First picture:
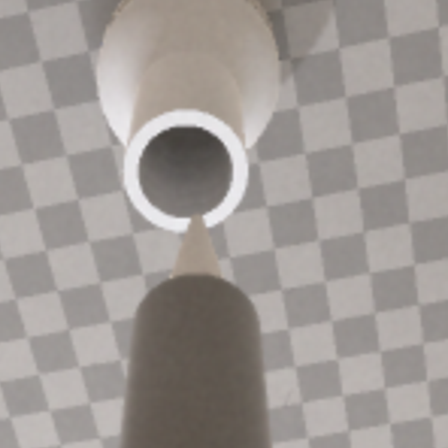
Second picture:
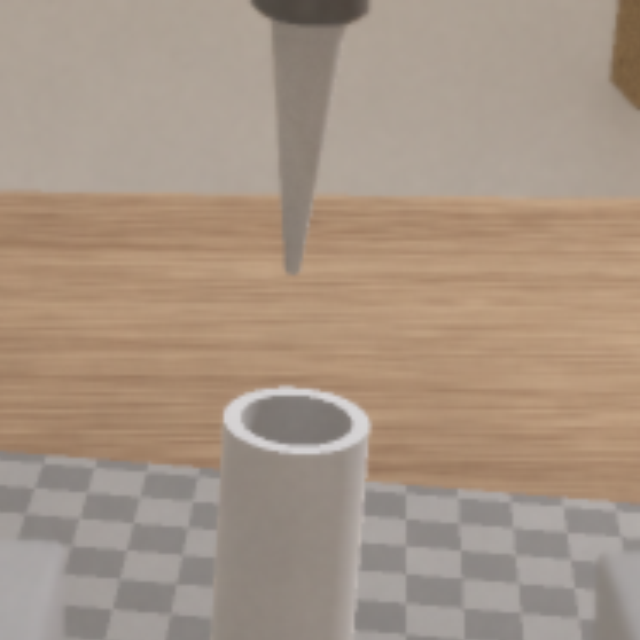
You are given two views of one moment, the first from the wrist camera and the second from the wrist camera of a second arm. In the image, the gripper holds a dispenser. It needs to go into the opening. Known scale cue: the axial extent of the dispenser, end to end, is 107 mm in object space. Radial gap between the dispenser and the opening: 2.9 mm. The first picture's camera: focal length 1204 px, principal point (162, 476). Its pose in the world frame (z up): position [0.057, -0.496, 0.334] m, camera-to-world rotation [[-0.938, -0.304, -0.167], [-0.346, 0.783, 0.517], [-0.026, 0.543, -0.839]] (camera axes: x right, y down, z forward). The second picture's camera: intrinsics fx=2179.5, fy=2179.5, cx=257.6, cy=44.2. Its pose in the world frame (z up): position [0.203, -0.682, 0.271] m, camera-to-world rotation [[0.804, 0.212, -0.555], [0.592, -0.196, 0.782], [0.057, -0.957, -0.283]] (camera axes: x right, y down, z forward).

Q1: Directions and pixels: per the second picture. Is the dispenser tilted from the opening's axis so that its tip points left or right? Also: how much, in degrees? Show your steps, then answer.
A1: Tip at (292, 271)
30 mm back along its center line: (304, 82)
If it were straight, that would be at (304, 82)
The difference has a component of 0.0 px right
At about 6.8 px/mm, that's 0.0 / 6.8 = 0.0 mm
Its back end leans asin(0.0 / 30) = 0° that way
Answer: 0°
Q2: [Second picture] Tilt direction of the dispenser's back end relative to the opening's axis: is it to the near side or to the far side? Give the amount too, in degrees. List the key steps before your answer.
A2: Tip at (292, 271)
30 mm back along its center line: (304, 82)
If it were straight, that would be at (304, 82)
The difference has a component of 0.0 px to the near side
At about 2.03 px/mm, that's 0.0 / 2.03 = 0.0 mm
Its back end leans asin(0.0 / 30) = 0° that way
Answer: 0°
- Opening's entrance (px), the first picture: (185, 172)
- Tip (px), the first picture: (197, 220)
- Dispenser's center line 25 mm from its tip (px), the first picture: (196, 282)
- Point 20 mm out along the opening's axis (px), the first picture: (184, 212)
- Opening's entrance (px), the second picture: (296, 419)
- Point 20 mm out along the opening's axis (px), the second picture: (304, 299)
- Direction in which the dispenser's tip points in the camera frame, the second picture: [-0.06, 0.96, 0.28]
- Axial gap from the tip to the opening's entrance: 24.3 mm
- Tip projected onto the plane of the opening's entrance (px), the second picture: (282, 417)
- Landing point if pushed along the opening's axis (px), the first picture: (197, 171)
